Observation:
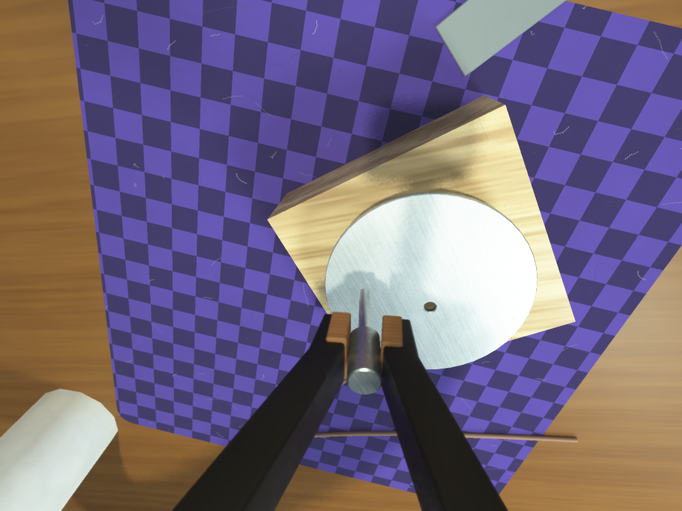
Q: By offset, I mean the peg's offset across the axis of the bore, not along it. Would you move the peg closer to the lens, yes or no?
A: No
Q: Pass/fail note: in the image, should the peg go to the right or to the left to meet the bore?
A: To the right
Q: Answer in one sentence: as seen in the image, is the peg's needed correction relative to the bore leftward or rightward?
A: Its needed correction is rightward.
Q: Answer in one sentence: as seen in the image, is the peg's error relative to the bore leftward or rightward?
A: Its error is leftward.
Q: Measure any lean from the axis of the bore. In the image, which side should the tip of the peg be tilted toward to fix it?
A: Right
